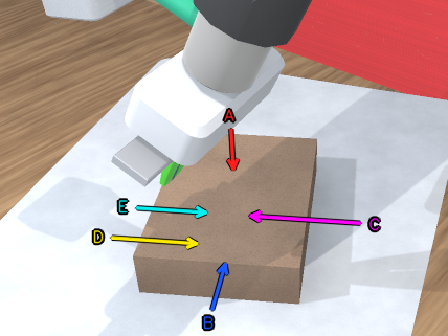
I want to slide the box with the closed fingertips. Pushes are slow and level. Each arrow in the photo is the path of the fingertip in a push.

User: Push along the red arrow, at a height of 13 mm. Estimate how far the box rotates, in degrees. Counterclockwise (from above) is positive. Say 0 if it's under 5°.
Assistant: 0
